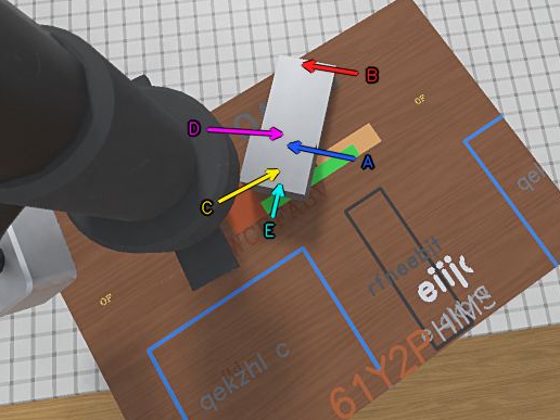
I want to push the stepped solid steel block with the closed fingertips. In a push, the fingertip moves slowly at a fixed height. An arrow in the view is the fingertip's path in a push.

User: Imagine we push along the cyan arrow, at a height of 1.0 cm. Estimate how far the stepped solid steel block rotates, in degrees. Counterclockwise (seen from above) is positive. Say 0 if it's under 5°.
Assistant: 0
